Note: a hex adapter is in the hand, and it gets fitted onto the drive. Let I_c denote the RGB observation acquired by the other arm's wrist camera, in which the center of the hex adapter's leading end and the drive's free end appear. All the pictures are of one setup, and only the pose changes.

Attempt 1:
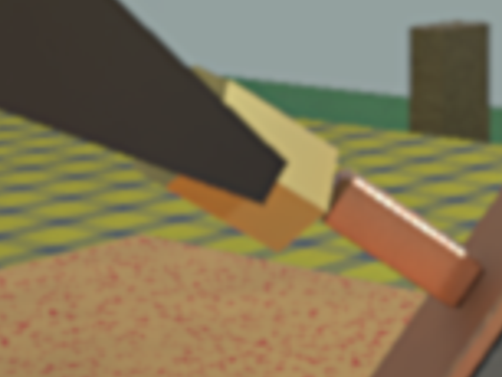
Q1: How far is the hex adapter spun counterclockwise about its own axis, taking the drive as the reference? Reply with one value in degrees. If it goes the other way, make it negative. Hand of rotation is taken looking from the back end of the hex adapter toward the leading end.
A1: 10

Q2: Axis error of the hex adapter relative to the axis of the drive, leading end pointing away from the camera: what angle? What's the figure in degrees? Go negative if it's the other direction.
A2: 27
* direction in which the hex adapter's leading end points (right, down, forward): [0.66, 0.49, 0.57]

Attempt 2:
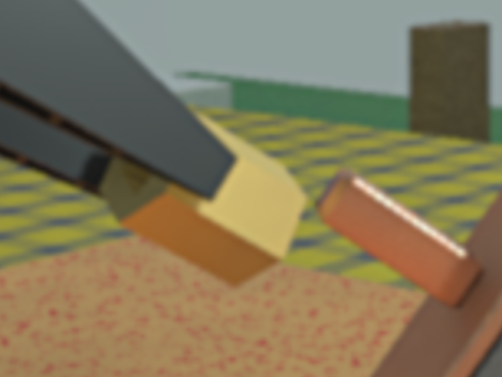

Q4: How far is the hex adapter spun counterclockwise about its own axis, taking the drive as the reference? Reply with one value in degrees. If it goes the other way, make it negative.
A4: -4

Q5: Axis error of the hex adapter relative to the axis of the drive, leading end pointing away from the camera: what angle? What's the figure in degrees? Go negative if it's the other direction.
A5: 24
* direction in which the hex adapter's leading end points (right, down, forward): [0.68, 0.50, 0.54]

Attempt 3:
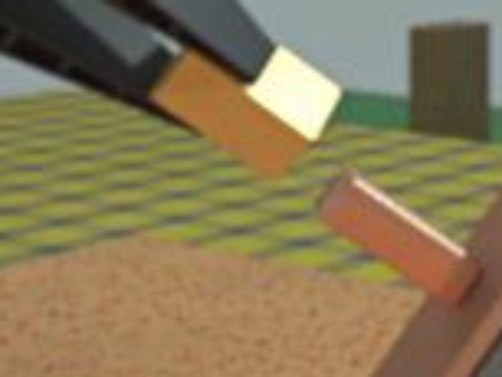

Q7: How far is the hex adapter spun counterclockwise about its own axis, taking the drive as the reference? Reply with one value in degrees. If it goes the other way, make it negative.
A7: 9

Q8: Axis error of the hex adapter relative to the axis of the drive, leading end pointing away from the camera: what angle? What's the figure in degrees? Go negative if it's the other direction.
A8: 0
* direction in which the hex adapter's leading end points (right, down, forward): [0.80, 0.59, 0.14]

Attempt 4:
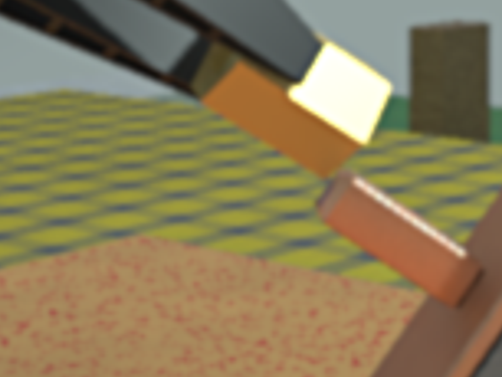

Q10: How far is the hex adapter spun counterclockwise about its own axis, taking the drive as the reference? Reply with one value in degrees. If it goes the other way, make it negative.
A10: -2

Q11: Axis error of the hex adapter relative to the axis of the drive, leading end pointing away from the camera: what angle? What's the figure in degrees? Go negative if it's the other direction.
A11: 9
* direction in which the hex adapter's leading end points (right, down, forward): [0.79, 0.54, 0.29]

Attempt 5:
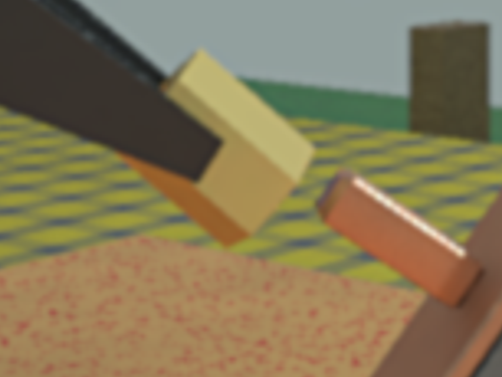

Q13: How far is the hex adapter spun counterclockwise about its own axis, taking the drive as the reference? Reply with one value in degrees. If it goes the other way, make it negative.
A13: -29

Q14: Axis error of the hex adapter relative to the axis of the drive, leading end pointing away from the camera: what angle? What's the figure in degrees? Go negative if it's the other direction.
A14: 0
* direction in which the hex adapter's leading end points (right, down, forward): [0.74, 0.66, 0.12]

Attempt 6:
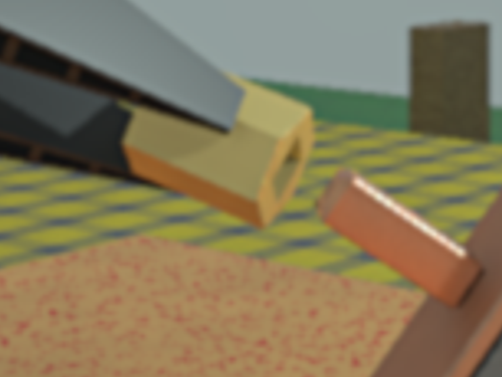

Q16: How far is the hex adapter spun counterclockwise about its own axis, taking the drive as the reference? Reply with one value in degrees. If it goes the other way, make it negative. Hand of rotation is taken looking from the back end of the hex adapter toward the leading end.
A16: 28

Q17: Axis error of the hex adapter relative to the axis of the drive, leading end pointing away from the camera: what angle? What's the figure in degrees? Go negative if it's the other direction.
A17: -25
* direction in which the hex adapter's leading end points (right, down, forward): [0.90, 0.35, -0.27]
